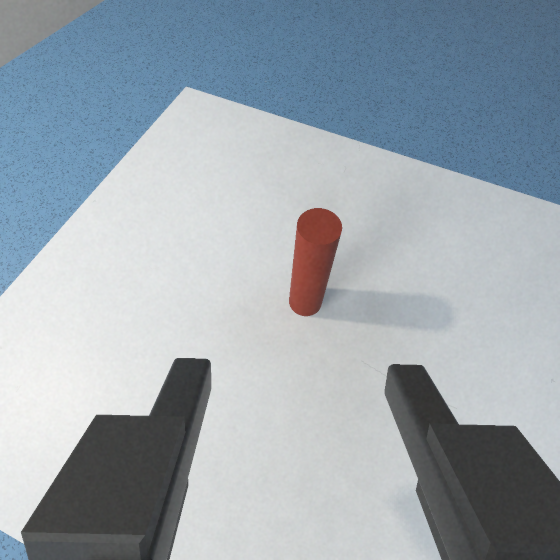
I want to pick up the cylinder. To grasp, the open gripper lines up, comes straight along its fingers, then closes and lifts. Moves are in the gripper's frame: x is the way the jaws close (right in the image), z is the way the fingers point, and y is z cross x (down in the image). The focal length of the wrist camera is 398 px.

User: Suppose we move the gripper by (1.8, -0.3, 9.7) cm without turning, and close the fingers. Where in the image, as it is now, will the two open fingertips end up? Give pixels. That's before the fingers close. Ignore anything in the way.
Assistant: (267, 276) and (375, 279)

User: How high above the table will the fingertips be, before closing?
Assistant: 5.7 cm

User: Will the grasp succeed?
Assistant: No

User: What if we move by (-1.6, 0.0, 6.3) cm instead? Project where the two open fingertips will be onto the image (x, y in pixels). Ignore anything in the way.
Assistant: (200, 303) and (325, 306)

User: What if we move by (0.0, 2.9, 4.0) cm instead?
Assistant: (226, 377) and (357, 380)

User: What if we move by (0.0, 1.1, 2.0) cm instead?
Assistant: (219, 369) and (370, 373)
